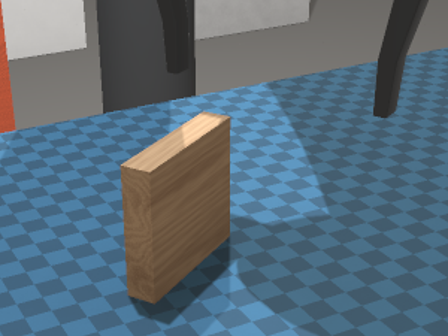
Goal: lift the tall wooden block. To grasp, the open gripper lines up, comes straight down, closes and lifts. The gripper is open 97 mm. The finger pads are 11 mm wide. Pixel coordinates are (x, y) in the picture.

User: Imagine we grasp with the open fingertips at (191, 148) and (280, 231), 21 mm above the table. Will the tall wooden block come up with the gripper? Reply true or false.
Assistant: false
